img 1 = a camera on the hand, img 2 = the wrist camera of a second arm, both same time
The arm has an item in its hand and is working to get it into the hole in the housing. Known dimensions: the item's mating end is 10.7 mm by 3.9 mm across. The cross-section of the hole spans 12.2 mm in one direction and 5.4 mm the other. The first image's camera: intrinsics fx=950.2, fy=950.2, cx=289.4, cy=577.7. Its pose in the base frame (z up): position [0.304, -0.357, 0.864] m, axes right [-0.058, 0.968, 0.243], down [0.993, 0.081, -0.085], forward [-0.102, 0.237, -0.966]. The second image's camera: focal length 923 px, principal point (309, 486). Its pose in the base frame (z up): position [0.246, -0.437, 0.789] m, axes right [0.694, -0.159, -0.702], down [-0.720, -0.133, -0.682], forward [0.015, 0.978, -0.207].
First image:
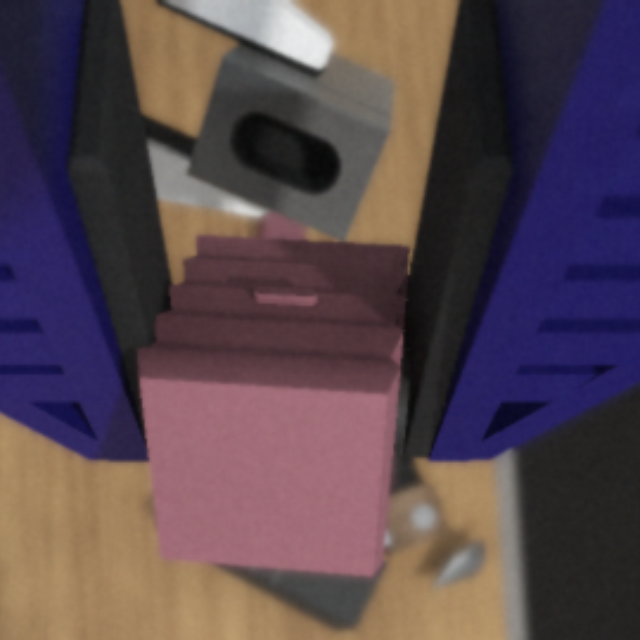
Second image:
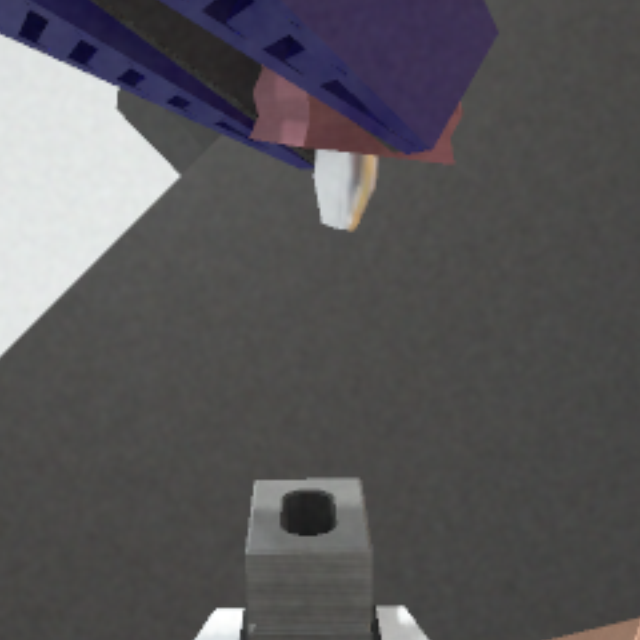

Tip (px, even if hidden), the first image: (310, 294)
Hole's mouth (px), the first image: (285, 154)
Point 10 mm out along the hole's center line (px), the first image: (275, 173)
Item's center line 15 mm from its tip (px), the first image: (289, 380)
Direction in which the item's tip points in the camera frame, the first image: [0.12, -0.66, 0.74]
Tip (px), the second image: (338, 226)
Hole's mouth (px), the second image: (308, 511)
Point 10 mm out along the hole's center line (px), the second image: (306, 426)
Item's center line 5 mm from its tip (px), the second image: (344, 177)
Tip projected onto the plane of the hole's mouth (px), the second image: (338, 486)
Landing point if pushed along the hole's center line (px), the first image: (332, 211)
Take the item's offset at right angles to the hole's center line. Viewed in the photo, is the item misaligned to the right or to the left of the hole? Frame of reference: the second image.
Right
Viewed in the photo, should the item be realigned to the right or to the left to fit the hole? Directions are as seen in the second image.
Left
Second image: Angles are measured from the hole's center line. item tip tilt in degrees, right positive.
-7
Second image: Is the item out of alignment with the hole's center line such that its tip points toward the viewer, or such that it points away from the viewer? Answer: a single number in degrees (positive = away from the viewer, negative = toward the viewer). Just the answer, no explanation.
-1
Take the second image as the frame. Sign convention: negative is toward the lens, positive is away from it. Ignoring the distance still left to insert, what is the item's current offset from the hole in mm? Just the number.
7
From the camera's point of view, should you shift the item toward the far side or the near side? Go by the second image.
The near side
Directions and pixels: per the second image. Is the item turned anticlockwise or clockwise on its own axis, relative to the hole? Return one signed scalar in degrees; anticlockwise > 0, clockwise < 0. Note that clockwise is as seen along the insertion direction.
20
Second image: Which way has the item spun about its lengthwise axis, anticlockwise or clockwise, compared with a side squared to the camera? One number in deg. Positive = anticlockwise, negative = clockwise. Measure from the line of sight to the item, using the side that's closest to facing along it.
23
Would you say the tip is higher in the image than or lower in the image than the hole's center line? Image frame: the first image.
Lower
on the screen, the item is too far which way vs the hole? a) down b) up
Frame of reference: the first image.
a
